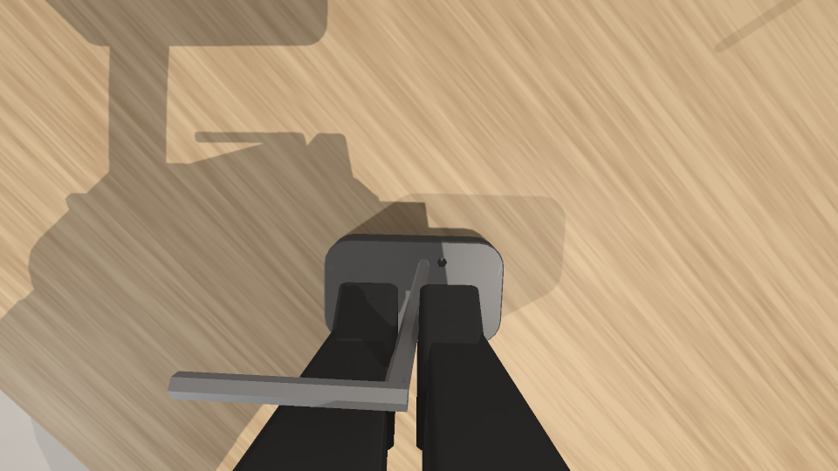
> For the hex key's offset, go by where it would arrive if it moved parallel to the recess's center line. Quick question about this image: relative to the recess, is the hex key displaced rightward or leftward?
It's displaced leftward.
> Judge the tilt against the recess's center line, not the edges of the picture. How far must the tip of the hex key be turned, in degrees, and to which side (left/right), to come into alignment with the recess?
4 degrees, left
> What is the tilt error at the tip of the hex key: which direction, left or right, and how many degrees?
Right, 4°
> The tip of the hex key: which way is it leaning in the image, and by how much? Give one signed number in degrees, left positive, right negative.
-4°
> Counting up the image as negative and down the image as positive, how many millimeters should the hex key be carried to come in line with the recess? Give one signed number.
+8 mm
